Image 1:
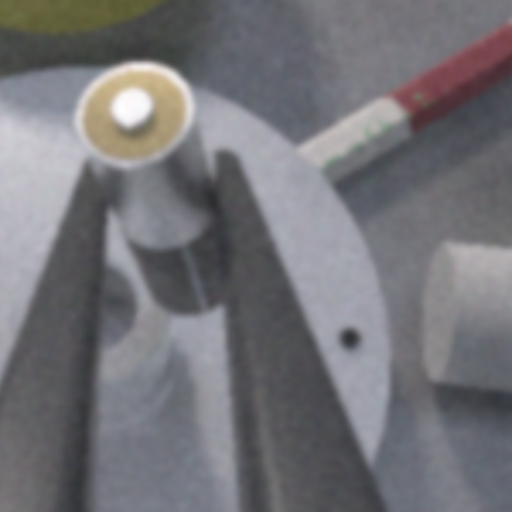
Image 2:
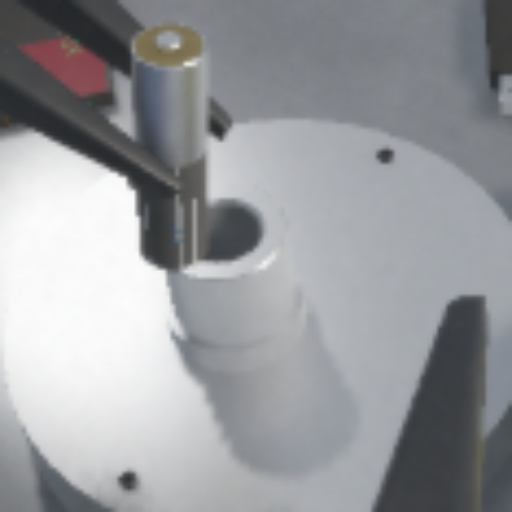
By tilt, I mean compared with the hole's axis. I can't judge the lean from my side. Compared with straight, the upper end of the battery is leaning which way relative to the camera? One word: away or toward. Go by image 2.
away
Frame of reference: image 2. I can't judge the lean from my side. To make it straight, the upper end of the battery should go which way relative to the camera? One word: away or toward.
toward
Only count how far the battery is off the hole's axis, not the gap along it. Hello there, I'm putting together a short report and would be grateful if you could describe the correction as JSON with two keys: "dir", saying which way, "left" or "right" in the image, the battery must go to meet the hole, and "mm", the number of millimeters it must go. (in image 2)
{"dir": "right", "mm": 10.7}
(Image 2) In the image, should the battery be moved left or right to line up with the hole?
Right
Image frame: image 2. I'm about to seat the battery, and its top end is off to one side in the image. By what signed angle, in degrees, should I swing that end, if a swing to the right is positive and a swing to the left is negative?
-8.1°
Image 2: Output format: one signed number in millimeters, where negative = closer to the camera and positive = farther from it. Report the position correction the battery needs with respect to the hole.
13.5
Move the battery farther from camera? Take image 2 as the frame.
Yes
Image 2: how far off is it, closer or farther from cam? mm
closer, 13.5 mm
